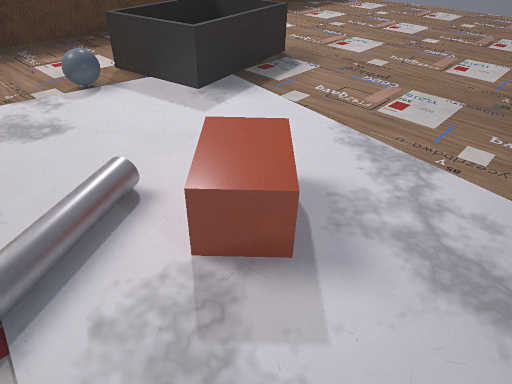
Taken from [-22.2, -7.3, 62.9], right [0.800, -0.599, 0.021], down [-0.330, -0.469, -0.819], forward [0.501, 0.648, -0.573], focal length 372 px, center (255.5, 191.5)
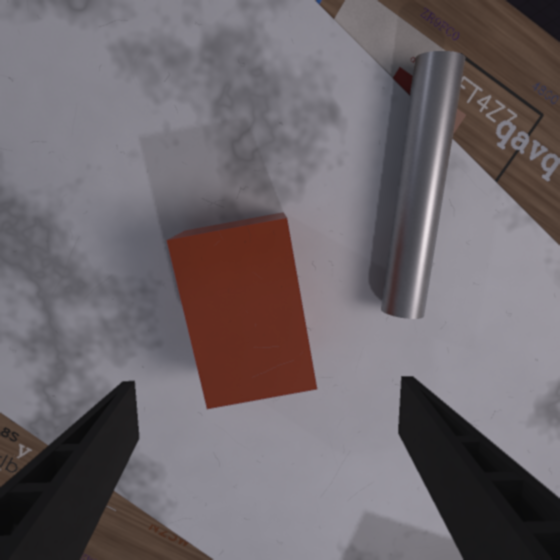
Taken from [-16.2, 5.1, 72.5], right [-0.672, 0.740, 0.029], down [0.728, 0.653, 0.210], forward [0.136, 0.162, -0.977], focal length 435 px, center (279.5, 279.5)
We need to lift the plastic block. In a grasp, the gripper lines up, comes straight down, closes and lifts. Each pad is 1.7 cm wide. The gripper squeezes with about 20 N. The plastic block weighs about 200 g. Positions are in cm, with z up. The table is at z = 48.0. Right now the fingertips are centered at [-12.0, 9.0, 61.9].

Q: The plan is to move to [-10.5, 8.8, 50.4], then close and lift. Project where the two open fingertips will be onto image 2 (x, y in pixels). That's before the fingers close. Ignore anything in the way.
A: [181, 318] and [313, 316]

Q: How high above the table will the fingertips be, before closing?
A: 2.4 cm

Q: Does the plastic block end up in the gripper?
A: Yes.

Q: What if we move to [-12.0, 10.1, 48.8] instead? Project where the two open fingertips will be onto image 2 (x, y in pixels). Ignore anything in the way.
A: [220, 305] and [344, 304]

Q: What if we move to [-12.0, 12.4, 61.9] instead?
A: [234, 483] and [483, 478]
